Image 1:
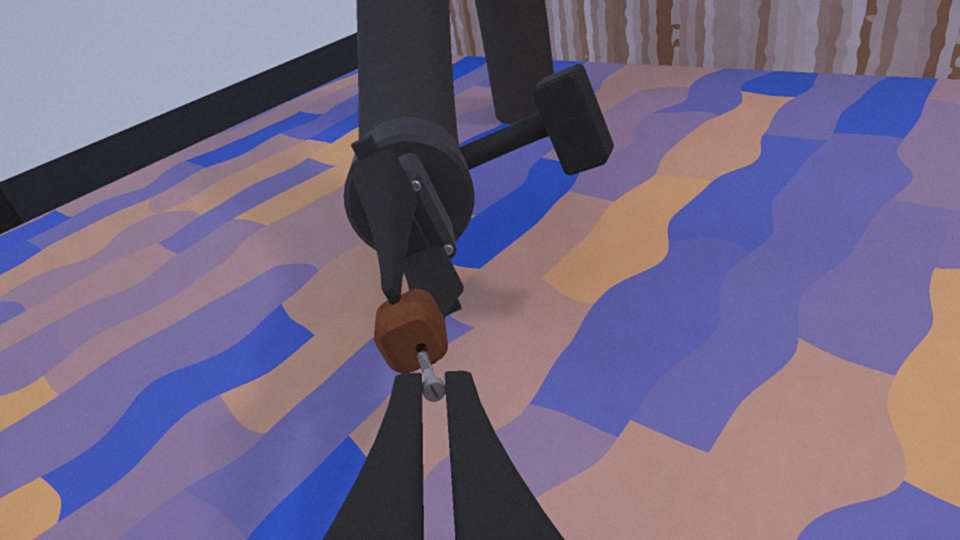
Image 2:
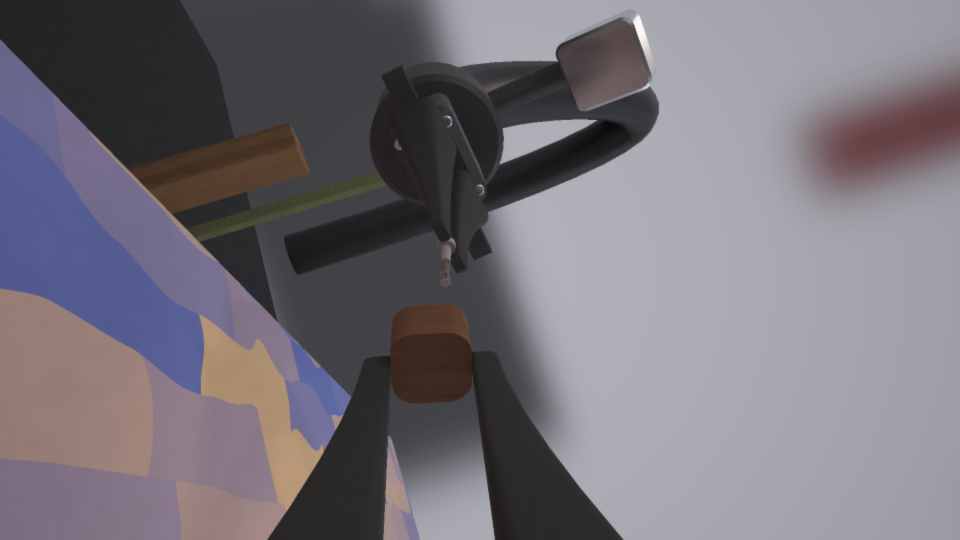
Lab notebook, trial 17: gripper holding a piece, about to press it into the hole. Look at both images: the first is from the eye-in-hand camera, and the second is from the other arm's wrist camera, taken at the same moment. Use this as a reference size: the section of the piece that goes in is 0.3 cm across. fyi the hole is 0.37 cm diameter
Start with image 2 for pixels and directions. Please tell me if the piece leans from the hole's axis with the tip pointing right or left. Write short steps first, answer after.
Tip at [445, 283]
20 mm back along its center line: [446, 245]
If it were straight, that would be at [442, 254]
The difference has a component of 4.2 px right
At about 3.15 px/mm, that's 4.2 / 3.15 = 1.3 mm
Its tail end leans asin(1.3 / 20) = 4° that way, so its tip points left
=> left
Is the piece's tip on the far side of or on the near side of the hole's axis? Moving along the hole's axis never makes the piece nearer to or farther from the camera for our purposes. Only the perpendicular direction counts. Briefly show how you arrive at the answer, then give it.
Image 2: tip at [445, 283], hole at [421, 326]
Image 1: tip at [422, 356], hole at [421, 348]
Let g be the gap along the axis, d the offset away from image 2's camera, and s the offset to the right in image 2
s ≈ 7.4 mm
In image 2 it looks 12.4 mm out along the axis: 0.51 g - 0.86 d + 0.04 s = 12.4
In image 1 it looks 2.2 mm out along the axis: 0.51 g + 0.34 d - 0.79 s = 2.2
Solving: g = 18.0 mm, d = -3.4 mm
=> near side
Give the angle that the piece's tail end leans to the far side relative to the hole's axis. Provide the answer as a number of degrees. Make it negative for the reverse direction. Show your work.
Tip at [445, 283]
20 mm back along its center line: [446, 245]
If it were straight, that would be at [442, 254]
The difference has a component of 9.2 px to the near side
At about 2.89 px/mm, that's 9.2 / 2.89 = 3.2 mm
Its tail end leans asin(3.2 / 20) = 9° that way, so its tip points to the far side
=> -9
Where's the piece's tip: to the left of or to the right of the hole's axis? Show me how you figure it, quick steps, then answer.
Tip at [445, 283], hole at [421, 326]
Gap along the axis ≈ 18.0 mm
Pushed straight in, it lands at [448, 313]
Its miss has a component of 27.8 px right
Scale that way ≈ 3.77 px/mm
Offset = 27.8 / 3.77 = 7.4 mm
=> right
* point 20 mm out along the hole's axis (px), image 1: [422, 385]
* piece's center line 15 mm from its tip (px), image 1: [430, 380]
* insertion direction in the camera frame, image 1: [-0.09, -0.41, 0.91]
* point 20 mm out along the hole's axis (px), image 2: [420, 292]
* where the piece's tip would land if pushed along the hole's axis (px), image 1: [421, 325]
